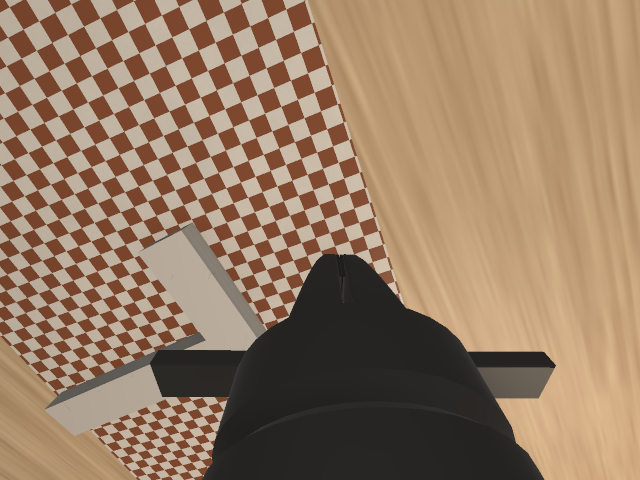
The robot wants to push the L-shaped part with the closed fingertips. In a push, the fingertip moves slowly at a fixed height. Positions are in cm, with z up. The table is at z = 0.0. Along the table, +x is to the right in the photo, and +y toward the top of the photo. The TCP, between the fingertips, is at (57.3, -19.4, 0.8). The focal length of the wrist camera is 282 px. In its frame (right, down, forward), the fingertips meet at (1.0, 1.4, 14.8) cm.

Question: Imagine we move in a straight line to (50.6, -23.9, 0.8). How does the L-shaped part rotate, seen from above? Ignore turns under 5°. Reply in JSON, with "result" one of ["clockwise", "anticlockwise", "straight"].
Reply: {"result": "straight"}

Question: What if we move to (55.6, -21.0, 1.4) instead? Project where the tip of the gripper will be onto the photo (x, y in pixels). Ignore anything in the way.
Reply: (305, 300)
